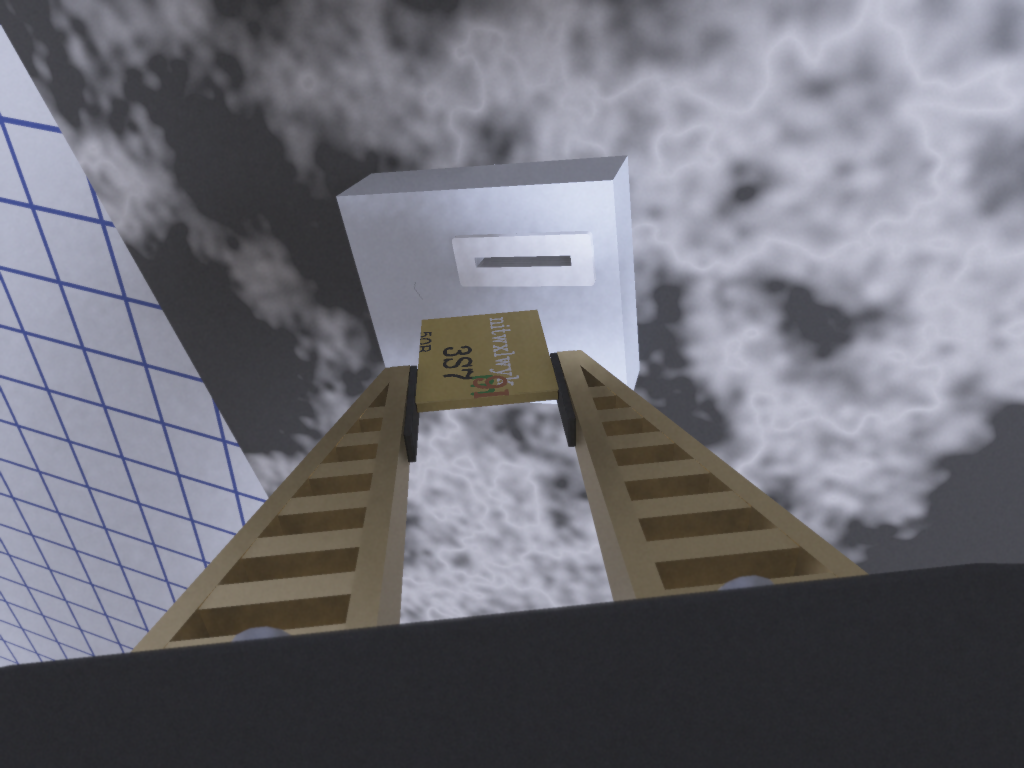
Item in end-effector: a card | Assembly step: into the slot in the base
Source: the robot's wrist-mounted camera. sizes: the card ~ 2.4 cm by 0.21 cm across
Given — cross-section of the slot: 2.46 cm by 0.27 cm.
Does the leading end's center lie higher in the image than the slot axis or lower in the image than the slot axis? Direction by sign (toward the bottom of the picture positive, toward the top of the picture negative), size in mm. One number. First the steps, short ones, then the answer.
Leading end at [480, 318], slot at [521, 261]
Gap along the axis ≈ 30.1 mm
Pushed straight in, it lands at [521, 260]
Its miss has a component of 1.0 px toward the top of the picture
Scale that way ≈ 3.81 px/mm
Offset = 1.0 / 3.81 = 0.3 mm
=> -0.3
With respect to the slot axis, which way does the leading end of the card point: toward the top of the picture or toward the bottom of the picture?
Down
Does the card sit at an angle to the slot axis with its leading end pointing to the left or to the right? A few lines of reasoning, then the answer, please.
Leading end at [480, 318]
30 mm back along its center line: [487, 395]
If it were straight, that would be at [421, 400]
The difference has a component of 62.3 px to the right
At about 5.54 px/mm, that's 62.3 / 5.54 = 11.2 mm
Its tail end leans asin(11.2 / 30) = 22° that way, so its leading end points to the left
=> Left
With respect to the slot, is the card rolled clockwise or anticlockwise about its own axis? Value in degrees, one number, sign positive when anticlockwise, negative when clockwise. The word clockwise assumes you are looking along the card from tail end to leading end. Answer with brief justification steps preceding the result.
Across its leading end, its midline runs from [422, 323] to [537, 313]
Matched to the slot, that would run from [423, 328] to [537, 309]
So it's rolled about 5° clockwise
=> -5
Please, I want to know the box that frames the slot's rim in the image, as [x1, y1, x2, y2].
[474, 255, 571, 267]
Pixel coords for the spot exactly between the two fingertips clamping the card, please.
[485, 371]
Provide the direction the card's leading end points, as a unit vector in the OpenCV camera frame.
[-0.08, -0.51, 0.85]
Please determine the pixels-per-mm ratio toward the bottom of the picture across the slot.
3.8
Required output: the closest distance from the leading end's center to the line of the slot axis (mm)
0.3 mm
